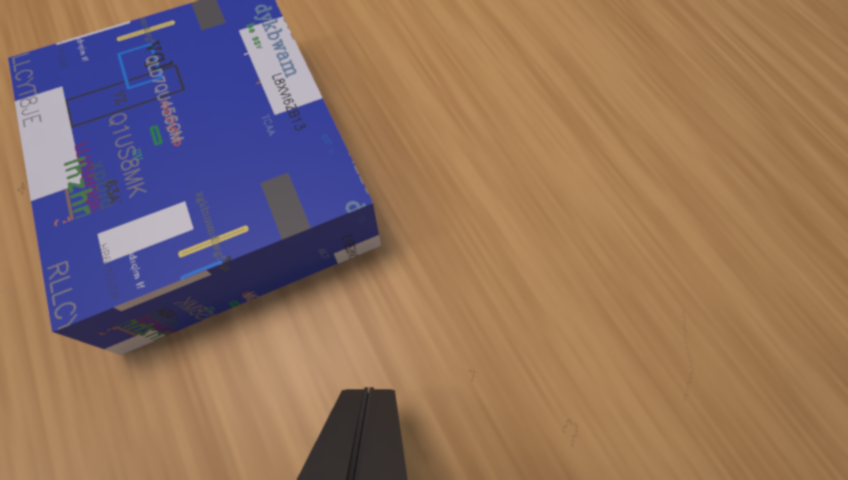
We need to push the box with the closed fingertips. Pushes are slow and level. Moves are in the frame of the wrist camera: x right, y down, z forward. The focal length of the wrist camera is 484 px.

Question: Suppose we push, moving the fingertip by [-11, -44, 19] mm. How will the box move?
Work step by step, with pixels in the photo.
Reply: The push goes from [369, 399] to [331, 187].
In the photo, it goes mostly up.
The center of mass is at [198, 153]. Projected to the push's height, it's at [194, 147].
The push's line passes right of the center of mass.
Pushing up, right of the center of mass, turns it counterclockwise.
Answer: It slides, and turns counterclockwise by about 10° (seen from above).

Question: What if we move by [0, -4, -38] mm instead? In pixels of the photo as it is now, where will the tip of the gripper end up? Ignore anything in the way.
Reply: [332, 472]

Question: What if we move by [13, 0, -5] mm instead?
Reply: [437, 408]
